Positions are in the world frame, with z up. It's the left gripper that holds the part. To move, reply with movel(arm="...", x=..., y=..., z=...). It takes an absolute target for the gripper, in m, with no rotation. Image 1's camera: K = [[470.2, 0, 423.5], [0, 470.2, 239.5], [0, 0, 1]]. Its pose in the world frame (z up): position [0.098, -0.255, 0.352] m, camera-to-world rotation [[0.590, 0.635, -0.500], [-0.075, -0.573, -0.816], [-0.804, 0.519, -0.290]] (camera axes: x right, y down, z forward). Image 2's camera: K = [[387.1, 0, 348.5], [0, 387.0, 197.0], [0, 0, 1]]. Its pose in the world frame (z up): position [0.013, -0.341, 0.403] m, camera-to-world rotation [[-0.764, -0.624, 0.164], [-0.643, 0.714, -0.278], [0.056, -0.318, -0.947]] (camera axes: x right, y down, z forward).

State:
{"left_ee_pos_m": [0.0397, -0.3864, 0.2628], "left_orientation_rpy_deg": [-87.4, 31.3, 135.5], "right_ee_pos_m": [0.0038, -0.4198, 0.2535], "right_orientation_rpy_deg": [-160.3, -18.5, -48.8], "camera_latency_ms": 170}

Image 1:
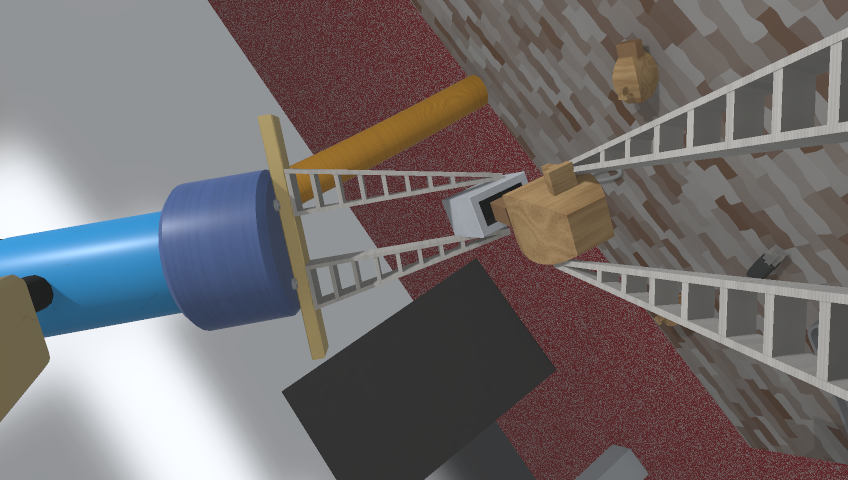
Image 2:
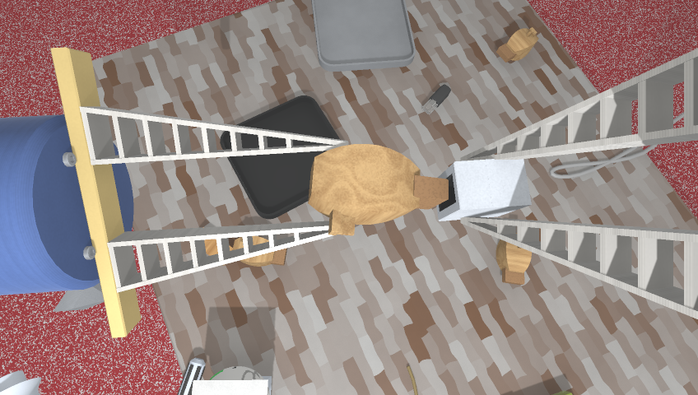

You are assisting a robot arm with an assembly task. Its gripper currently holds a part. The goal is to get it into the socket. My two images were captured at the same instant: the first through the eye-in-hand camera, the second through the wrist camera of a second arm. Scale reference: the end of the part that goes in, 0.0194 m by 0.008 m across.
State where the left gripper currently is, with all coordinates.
[0.0397, -0.3864, 0.2628]
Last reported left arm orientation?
[-87.4, 31.3, 135.5]
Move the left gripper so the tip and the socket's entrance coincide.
movel(arm="left", x=0.0380, y=-0.3876, z=0.2652)
